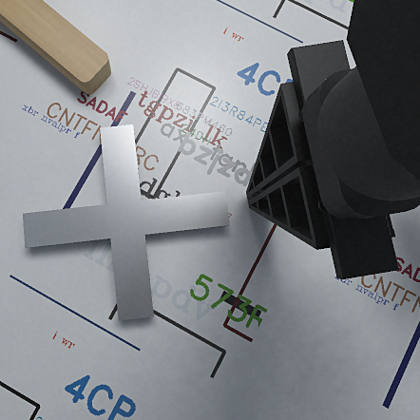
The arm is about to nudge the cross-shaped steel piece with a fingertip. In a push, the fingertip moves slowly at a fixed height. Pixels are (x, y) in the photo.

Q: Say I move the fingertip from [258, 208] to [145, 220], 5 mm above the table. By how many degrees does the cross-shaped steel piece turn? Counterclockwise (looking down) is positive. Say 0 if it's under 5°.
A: 0
